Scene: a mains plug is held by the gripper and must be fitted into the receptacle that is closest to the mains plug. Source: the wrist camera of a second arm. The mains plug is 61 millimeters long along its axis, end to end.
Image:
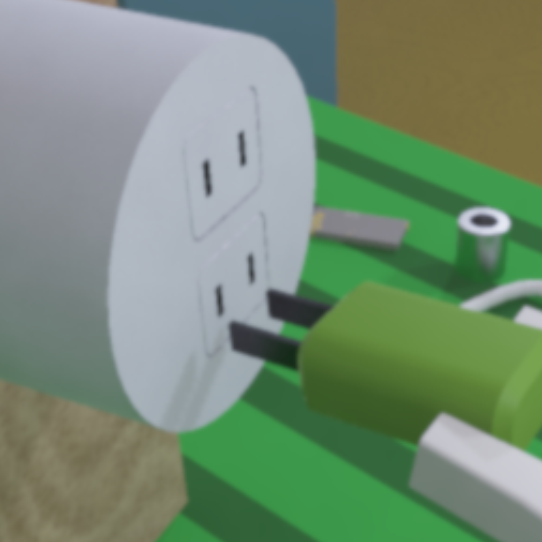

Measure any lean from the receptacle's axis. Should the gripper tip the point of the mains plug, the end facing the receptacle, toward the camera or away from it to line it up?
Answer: Toward the camera
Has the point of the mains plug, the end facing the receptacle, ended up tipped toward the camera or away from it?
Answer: Away from it
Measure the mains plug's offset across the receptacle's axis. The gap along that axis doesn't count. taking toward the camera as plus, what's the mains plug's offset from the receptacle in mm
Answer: +1.7 mm
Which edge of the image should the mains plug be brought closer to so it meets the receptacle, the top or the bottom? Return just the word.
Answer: top
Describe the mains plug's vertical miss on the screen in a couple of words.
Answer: Too far down
